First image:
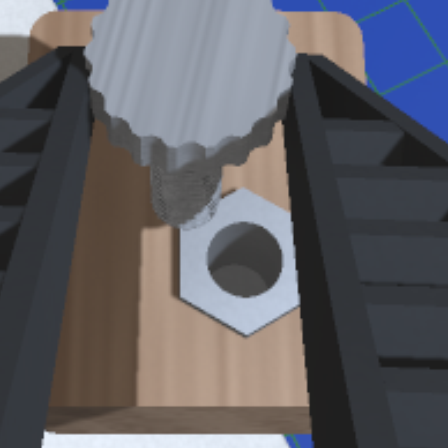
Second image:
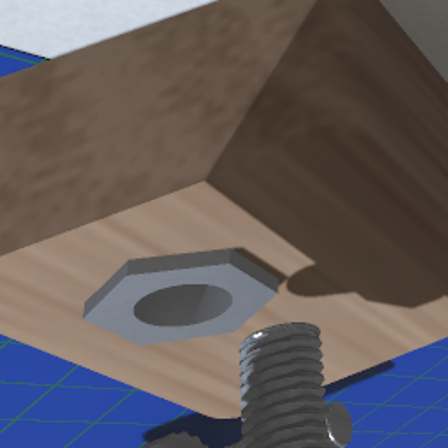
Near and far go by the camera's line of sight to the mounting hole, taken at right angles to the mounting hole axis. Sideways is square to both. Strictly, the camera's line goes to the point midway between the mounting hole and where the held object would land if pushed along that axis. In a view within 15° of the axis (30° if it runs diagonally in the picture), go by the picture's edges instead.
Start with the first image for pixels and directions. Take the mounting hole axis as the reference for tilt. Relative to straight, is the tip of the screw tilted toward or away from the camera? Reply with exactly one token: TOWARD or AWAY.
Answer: TOWARD

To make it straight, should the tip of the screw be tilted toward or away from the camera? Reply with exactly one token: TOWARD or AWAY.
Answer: AWAY

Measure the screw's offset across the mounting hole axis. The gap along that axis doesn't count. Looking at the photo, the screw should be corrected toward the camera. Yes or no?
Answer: Yes

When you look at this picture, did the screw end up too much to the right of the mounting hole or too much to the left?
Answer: left

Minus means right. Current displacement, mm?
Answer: 7.7 mm

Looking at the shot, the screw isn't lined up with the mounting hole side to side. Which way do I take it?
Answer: Right
